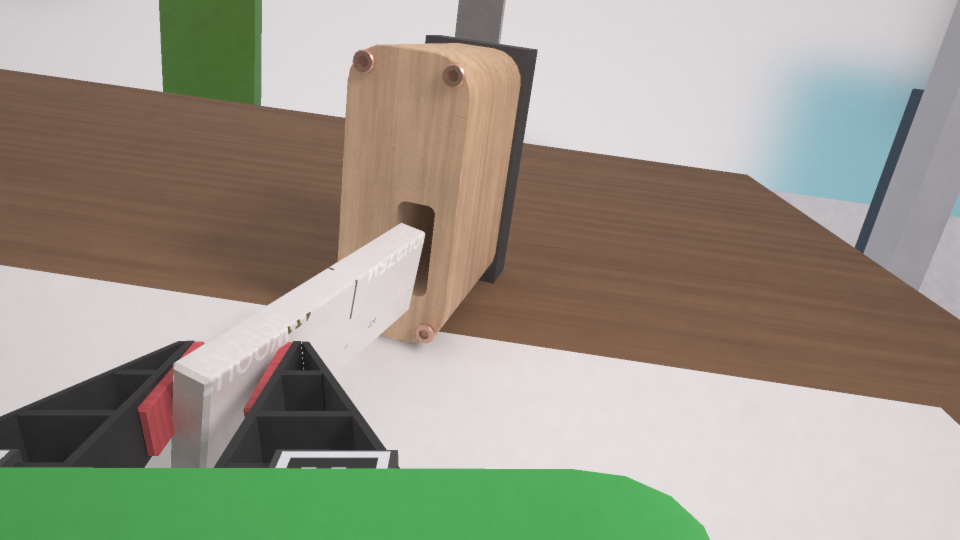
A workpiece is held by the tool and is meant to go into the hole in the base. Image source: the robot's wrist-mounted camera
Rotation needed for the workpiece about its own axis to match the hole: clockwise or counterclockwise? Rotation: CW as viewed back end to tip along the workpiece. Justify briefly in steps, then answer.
Across its tip, its midline runs from [395, 262] to [415, 271]
Matched to the hole, that would run from [395, 264] to [415, 269]
So it's rolled about 8° clockwise
So: Counterclockwise
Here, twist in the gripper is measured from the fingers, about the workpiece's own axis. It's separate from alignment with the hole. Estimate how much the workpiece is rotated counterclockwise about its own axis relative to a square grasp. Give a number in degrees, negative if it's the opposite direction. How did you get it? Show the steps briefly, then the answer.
Across its tip, its midline runs from [395, 262] to [415, 271]
Square in the fingers, that would run from [395, 265] to [415, 268]
So it's rolled about 14° clockwise
So: -14
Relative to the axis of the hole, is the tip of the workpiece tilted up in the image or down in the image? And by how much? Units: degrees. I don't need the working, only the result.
Up, 2°
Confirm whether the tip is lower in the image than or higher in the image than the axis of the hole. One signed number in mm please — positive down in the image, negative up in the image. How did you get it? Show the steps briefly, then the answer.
Tip at [405, 266], hole at [412, 250]
Gap along the axis ≈ 14.9 mm
Pushed straight in, it lands at [423, 251]
Its miss has a component of 0.5 px down in the image
Scale that way ≈ 3.07 px/mm
Offset = 0.5 / 3.07 = 0.2 mm
So: 0.2
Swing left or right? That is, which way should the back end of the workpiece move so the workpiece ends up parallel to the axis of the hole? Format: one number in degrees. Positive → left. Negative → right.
-6
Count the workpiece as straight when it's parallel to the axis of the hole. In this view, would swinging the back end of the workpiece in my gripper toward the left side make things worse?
Yes
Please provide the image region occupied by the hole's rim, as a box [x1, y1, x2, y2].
[390, 199, 435, 298]
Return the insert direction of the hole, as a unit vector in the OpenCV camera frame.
[0.26, -0.32, 0.91]
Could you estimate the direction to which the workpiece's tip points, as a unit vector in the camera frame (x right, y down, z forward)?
[0.37, -0.35, 0.86]
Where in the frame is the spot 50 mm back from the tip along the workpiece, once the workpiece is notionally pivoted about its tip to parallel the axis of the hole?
[321, 340]
